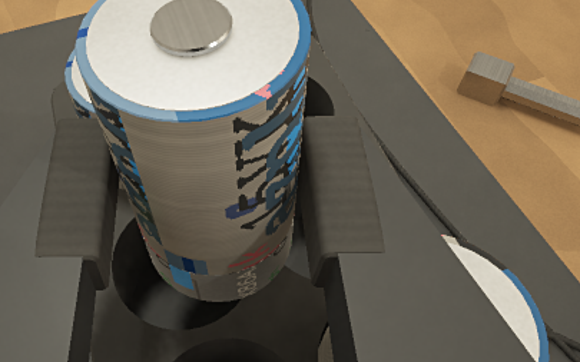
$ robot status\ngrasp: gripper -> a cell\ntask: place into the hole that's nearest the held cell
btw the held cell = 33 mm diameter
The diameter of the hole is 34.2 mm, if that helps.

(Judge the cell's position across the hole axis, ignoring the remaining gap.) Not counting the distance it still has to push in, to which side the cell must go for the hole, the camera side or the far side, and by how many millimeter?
To the camera side, 1.3 mm.
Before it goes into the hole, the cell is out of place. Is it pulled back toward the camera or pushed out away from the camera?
Pushed out
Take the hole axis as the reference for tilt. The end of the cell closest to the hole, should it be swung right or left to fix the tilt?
It should be swung left.
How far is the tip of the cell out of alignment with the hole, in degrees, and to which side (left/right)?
3.0 degrees, right
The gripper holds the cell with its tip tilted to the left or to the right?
The tip is tilted to the right.
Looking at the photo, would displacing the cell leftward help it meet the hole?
Yes
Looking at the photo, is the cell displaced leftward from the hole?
No
